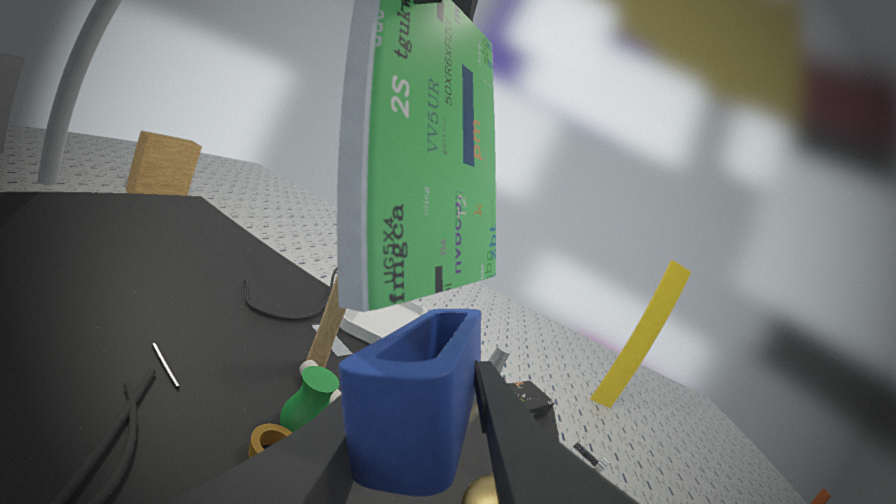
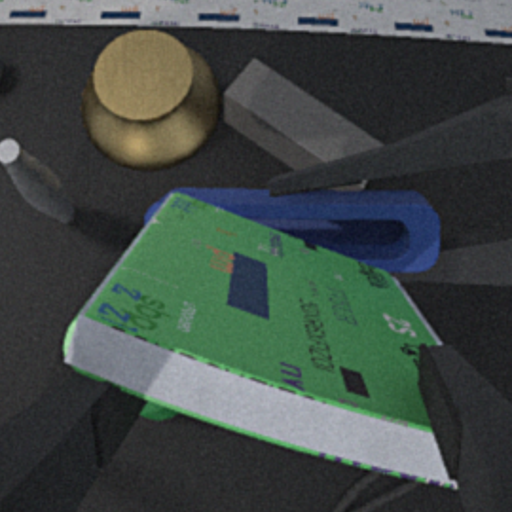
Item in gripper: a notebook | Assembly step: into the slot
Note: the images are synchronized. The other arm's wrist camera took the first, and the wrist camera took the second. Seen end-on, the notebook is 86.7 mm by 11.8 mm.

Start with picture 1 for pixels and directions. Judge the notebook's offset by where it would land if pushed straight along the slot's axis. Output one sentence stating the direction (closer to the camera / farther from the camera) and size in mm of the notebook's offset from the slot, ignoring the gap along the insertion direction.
The notebook is 3 mm farther from the camera.

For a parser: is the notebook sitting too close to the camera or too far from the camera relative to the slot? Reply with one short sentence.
It is too far from the camera.

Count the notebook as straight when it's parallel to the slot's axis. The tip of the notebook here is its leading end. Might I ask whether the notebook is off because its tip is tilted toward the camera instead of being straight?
No

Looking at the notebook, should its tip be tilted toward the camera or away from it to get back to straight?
toward

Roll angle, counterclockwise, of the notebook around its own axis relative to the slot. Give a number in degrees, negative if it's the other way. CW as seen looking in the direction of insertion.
-22

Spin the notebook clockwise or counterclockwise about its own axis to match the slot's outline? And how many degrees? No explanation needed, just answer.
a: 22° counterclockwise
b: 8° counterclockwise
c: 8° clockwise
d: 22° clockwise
a

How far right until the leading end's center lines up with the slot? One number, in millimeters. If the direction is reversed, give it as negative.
-1

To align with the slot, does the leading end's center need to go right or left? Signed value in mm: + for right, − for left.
-1

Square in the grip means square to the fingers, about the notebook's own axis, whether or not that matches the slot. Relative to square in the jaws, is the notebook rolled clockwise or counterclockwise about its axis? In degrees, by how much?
Clockwise, 22°
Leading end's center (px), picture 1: (438, 287)
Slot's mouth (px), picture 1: (435, 327)
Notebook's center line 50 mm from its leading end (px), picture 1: (438, 152)
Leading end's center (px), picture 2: (279, 248)
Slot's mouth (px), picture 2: (290, 240)
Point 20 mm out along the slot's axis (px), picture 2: (287, 255)
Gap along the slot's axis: 14 mm
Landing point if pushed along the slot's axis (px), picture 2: (281, 238)
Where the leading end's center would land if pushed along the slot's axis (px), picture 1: (439, 325)

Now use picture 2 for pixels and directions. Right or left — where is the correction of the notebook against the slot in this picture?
Right

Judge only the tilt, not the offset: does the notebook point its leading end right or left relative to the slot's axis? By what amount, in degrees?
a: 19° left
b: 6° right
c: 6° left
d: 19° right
c
